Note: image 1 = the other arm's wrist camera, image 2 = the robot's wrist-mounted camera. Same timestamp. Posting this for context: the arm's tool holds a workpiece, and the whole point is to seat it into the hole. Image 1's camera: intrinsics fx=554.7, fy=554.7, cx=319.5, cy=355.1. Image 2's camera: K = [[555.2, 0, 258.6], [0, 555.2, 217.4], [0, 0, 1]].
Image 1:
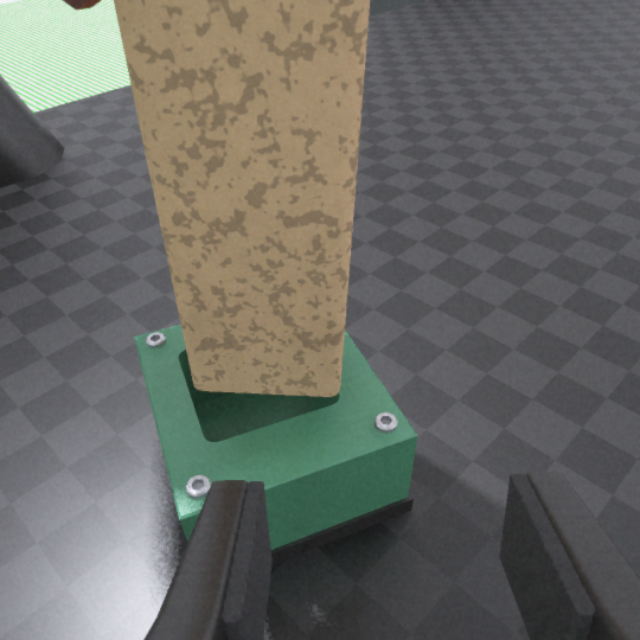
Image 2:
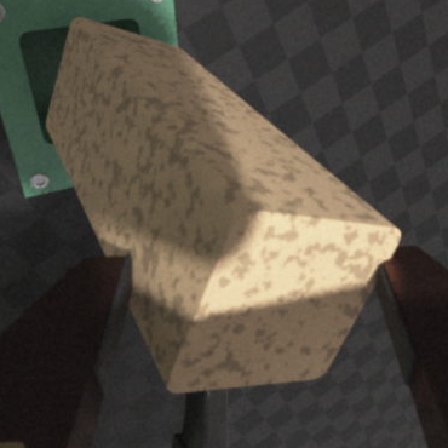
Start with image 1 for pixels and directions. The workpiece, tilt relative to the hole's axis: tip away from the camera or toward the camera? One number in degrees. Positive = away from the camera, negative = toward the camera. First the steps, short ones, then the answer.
If it were straight, the workpiece would be seen about 48° from end-on
It's seen about 46° from end-on
Its back end leans 48 - 46 = 2° toward the camera, so its tip points away from the camera
Answer: 2
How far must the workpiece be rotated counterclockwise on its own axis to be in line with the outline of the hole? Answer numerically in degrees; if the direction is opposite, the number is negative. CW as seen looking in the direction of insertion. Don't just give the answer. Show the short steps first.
Across its tip, its midline runs from (205, 338) to (341, 345)
Matched to the hole, that would run from (205, 359) to (335, 325)
So it's rolled about 25° clockwise
Answer: 25
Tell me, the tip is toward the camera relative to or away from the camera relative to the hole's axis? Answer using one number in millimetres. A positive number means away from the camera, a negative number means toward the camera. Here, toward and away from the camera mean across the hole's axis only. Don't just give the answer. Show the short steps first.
Image 1: tip at (272, 342), hole at (255, 375)
Image 2: tip at (116, 89), hole at (90, 83)
Let g be the gap along the axis, d the offset away from image 1's camera, and s the offset to the right in image 1
s ≈ 5.4 mm
In image 1 it looks 7.6 mm out along the axis: 0.71 g + 0.7 d - 0.02 s = 7.6
In image 2 it looks 5.3 mm out along the axis: 0.34 g - 0.76 d + 0.56 s = 5.3
Solving: g = 9.6 mm, d = 1.3 mm
Answer: 1.3
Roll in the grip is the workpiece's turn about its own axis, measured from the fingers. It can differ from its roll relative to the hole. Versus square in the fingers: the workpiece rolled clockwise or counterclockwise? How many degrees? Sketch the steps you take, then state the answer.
Across its tip, its midline runs from (205, 338) to (341, 345)
Square in the fingers, that would run from (206, 360) to (334, 324)
So it's rolled about 26° clockwise
Answer: clockwise, 26°
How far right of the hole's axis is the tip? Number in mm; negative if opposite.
5.4
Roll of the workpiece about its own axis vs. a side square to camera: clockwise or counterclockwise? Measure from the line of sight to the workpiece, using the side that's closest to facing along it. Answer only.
clockwise
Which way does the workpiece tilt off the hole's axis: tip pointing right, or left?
left
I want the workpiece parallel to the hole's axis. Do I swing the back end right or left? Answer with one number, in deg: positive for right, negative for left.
-2
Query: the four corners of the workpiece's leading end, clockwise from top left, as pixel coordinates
(216, 295), (342, 301), (340, 397), (191, 390)
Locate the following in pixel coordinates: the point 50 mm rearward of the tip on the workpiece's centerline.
(263, 148)
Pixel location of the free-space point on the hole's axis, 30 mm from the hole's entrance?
(241, 280)
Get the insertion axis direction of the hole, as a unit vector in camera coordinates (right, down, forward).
[0.02, 0.73, 0.69]
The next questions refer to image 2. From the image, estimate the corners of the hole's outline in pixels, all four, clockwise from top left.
(16, 33), (138, 17), (152, 124), (45, 146)
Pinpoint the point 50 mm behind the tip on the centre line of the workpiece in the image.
(176, 166)
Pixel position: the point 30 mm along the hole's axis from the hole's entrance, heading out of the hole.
(114, 116)
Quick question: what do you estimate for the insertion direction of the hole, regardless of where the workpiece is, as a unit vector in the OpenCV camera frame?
[-0.44, -0.48, 0.76]
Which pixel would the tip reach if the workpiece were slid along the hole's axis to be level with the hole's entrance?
(109, 79)
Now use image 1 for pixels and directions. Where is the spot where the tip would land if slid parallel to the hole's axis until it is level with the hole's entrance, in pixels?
(275, 369)
